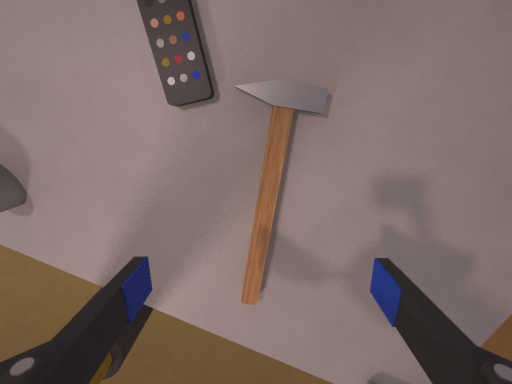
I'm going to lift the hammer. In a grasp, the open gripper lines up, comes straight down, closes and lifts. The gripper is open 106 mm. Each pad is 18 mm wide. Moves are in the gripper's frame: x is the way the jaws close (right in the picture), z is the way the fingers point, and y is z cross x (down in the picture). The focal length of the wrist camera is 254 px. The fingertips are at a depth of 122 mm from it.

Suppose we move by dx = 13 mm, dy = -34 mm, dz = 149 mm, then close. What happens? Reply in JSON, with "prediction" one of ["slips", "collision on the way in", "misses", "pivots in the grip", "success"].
{"prediction": "success"}

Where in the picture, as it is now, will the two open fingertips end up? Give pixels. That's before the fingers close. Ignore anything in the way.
(221, 158) and (326, 158)
